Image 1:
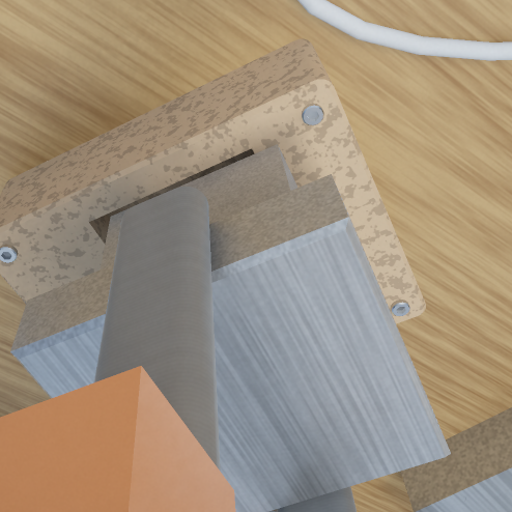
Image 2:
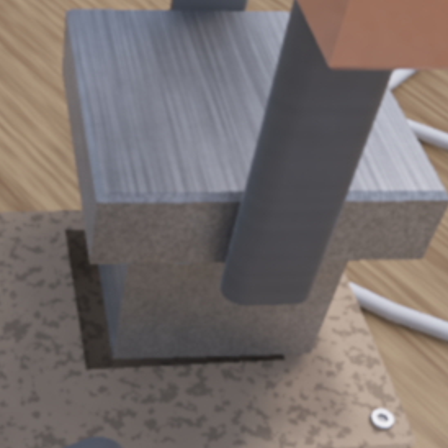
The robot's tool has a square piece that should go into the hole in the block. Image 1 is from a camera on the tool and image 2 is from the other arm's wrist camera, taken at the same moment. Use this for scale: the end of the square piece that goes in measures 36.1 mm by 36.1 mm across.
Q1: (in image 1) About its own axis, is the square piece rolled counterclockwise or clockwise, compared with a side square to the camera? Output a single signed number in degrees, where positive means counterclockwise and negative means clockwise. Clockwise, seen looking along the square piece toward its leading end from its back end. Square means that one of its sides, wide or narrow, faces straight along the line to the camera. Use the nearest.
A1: 19.8
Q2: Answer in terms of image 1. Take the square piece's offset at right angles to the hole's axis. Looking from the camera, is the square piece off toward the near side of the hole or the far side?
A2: Near side
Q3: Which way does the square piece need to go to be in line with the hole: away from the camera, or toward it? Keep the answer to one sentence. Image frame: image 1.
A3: It needs to go away from the camera.
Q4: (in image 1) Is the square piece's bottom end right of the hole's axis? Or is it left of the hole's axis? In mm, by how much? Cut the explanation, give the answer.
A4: Right, 4.4 mm
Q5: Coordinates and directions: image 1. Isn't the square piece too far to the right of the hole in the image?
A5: Yes
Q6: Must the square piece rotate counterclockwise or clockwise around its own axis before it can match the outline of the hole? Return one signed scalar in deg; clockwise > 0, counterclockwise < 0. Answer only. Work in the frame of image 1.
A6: -1.2
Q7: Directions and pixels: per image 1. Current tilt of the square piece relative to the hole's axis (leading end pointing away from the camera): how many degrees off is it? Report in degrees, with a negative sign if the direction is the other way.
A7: 0.7
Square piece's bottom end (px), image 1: [230, 249]
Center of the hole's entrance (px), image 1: [209, 253]
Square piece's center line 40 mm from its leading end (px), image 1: [244, 399]
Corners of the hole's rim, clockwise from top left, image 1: [88, 222], [251, 148], [321, 281], [173, 339]
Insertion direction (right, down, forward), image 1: [-0.02, -0.52, 0.85]
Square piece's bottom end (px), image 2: [194, 284]
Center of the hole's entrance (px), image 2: [169, 291]
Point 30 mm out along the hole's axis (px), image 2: [194, 165]
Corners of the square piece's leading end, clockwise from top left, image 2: [91, 222], [265, 220], [310, 353], [112, 358]
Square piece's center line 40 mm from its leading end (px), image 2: [237, 103]
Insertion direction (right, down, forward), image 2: [-0.05, 0.64, 0.77]
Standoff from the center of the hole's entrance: 1.7 mm
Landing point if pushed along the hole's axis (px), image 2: [193, 290]
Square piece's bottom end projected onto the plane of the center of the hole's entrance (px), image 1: [229, 244]
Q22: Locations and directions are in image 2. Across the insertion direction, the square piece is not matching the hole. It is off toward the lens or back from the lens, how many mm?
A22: Back from the lens, 1.5 mm.
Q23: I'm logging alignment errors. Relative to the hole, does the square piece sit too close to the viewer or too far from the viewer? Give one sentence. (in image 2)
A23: It sits too far from the viewer.
